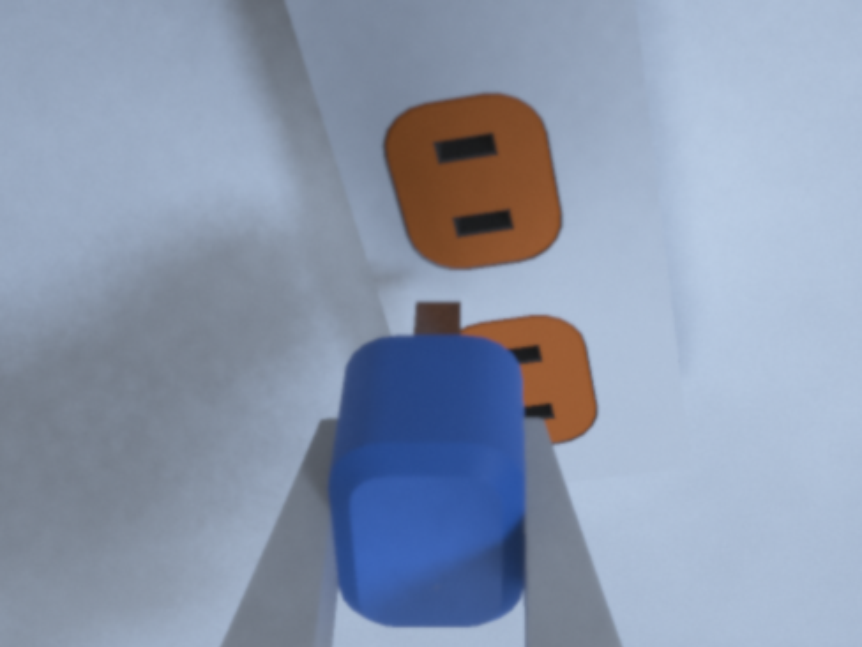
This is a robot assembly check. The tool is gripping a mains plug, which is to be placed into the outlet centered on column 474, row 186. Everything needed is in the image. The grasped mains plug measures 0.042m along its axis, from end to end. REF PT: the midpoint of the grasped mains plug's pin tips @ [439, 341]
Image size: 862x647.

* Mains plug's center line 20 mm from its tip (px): [435, 432]
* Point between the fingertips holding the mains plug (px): [434, 443]
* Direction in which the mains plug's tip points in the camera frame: [0.00, -0.62, 0.78]
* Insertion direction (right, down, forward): [0.01, -0.68, 0.73]
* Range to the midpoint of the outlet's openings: 18.2 cm
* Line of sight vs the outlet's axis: 34°
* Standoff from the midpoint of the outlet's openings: 13.4 mm
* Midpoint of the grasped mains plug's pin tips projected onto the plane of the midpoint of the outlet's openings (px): [443, 283]
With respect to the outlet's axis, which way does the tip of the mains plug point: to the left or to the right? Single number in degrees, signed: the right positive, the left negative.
0
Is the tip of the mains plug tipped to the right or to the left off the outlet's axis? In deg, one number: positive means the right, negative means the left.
0
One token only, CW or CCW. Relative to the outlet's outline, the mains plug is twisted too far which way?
CW
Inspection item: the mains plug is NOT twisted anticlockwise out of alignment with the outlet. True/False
True
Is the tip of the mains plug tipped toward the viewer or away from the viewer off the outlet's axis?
Away
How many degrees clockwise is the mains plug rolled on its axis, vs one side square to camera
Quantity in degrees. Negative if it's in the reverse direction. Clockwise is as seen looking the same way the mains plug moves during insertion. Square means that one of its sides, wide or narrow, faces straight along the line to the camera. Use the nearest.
-4
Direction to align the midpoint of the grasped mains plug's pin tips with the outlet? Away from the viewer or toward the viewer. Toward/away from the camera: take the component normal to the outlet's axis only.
Toward
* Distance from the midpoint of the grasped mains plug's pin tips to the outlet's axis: 17.8 mm
